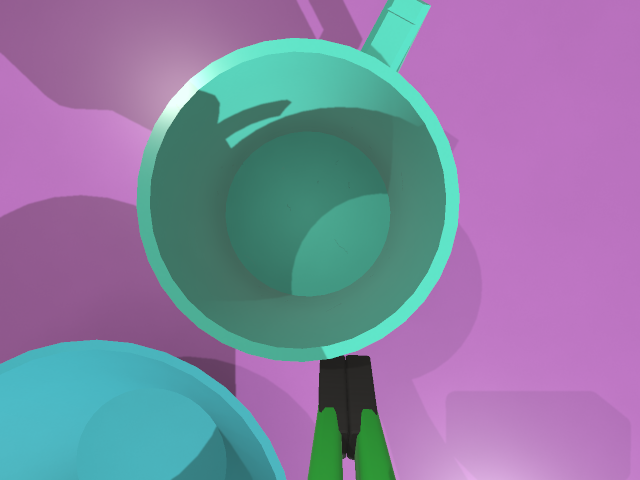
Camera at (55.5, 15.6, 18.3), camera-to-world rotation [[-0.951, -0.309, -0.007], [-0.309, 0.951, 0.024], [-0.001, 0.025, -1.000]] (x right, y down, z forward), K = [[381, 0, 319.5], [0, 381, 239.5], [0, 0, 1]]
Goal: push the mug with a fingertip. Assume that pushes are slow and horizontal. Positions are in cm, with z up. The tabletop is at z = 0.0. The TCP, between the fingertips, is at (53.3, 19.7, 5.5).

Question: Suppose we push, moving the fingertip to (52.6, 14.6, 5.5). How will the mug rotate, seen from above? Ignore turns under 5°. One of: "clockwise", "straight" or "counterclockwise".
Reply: counterclockwise

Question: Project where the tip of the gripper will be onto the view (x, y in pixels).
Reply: (409, 230)

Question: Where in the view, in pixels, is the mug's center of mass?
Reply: (312, 197)
